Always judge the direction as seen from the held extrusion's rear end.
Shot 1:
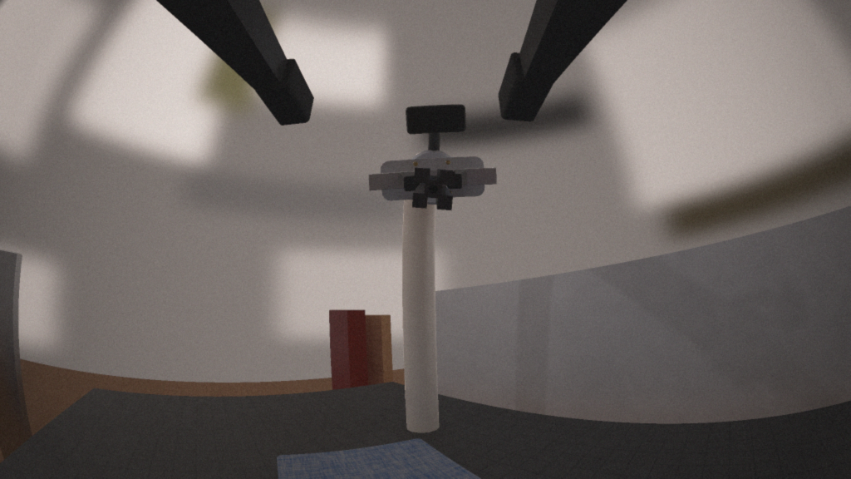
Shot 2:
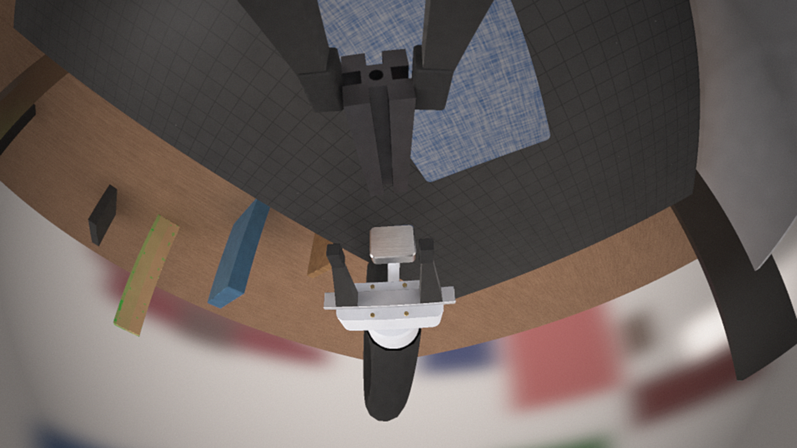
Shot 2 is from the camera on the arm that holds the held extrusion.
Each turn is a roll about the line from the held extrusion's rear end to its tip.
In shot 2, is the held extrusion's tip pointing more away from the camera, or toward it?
Away

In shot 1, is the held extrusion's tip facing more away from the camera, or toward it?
Toward

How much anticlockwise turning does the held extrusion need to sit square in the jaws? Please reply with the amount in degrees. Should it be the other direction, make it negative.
-8

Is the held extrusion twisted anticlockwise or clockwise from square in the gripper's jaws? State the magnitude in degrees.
Anticlockwise, 8°
